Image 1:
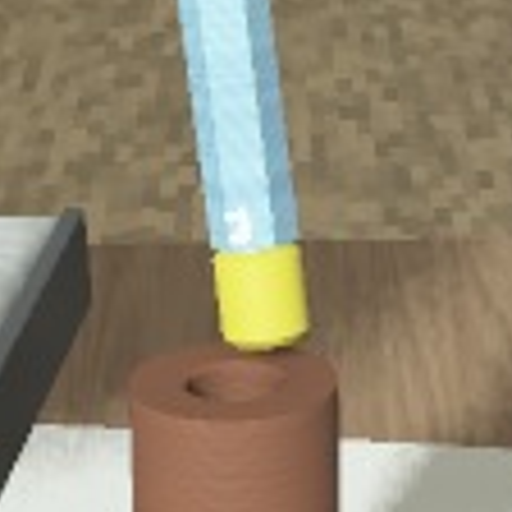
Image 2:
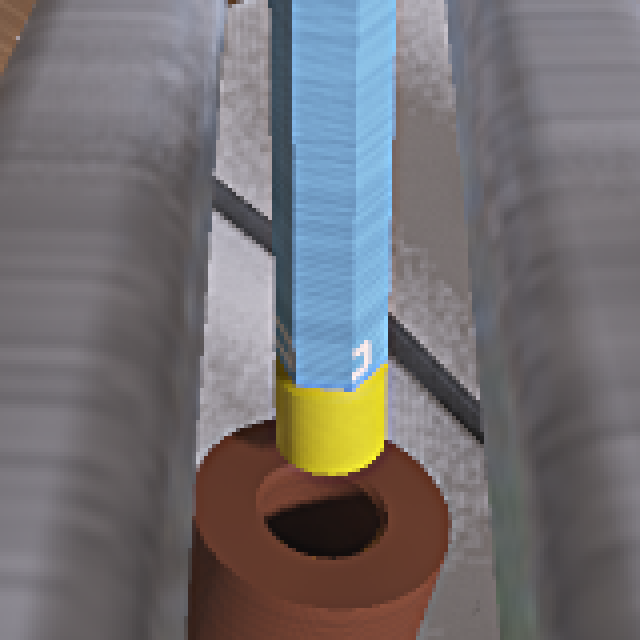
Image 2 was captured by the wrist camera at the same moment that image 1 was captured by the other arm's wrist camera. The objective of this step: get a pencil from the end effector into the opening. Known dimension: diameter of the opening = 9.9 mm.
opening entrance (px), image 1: (233, 380)
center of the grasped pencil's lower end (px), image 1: (267, 340)
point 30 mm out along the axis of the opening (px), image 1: (226, 99)
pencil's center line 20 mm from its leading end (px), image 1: (243, 150)
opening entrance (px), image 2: (321, 509)
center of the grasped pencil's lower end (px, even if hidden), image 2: (330, 444)
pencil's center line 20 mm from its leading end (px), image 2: (331, 263)
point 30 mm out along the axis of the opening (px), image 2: (397, 239)
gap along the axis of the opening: 3 mm
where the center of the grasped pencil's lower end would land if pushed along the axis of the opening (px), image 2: (322, 471)
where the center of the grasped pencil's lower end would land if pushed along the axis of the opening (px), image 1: (268, 370)
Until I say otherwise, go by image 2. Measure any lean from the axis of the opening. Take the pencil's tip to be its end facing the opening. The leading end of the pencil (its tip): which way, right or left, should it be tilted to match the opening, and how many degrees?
Left, 10°
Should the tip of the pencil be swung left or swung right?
It should be swung left.
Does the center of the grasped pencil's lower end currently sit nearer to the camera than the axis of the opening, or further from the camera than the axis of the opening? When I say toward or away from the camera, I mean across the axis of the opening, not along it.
further
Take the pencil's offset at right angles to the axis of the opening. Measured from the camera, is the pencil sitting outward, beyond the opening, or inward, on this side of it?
Outward
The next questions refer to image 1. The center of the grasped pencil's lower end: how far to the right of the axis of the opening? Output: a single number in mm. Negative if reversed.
4
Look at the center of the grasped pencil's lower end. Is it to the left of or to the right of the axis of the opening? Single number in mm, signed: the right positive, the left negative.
4
